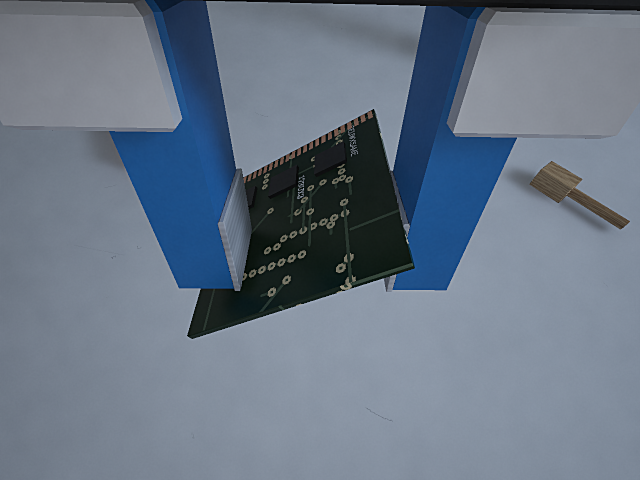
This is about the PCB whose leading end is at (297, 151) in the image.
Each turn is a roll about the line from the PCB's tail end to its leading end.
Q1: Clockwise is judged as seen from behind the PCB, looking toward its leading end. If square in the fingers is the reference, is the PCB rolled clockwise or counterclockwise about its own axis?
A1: Counterclockwise
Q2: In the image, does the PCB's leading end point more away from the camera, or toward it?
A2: Away
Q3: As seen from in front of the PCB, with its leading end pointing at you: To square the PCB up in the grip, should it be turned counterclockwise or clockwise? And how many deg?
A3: Counterclockwise, 31 degrees
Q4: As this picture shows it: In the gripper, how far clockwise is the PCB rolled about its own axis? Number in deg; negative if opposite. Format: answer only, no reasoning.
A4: -31
